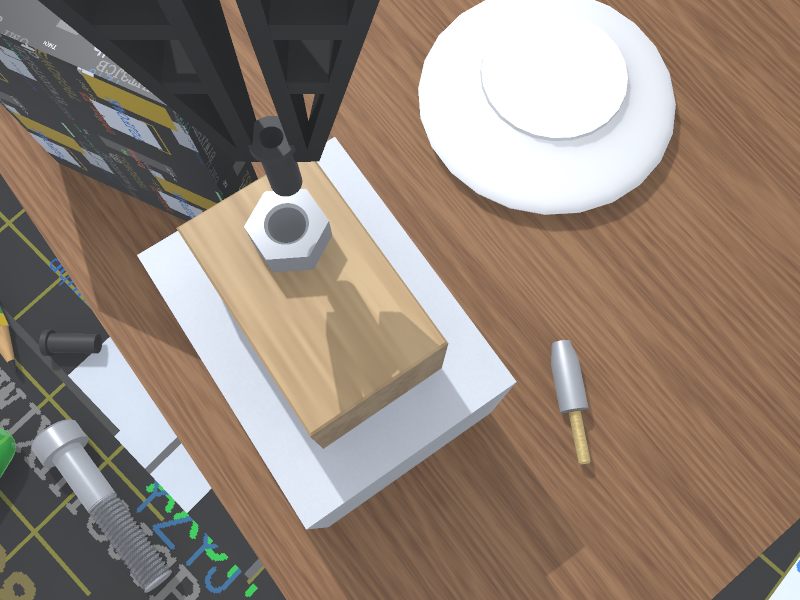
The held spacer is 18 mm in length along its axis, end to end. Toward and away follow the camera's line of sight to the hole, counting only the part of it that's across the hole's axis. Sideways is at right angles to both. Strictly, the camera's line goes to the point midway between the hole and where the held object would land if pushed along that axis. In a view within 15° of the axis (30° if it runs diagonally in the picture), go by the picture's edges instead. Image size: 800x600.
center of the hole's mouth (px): (286, 223)
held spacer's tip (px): (286, 181)
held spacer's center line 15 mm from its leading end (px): (274, 146)
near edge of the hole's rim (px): (292, 240)
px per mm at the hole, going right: 4.4
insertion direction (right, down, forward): [0.00, 0.29, 0.96]
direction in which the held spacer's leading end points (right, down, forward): [0.00, 0.29, 0.96]
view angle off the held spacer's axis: 28°
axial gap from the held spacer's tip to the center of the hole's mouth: 14 mm
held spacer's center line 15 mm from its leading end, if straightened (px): (274, 146)
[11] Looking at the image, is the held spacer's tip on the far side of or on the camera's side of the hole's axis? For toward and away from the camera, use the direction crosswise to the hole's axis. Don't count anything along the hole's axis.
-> far side
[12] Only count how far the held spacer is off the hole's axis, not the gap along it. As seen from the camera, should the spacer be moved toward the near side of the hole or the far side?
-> near
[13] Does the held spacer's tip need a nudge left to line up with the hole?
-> yes
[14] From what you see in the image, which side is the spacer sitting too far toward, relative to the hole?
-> The right
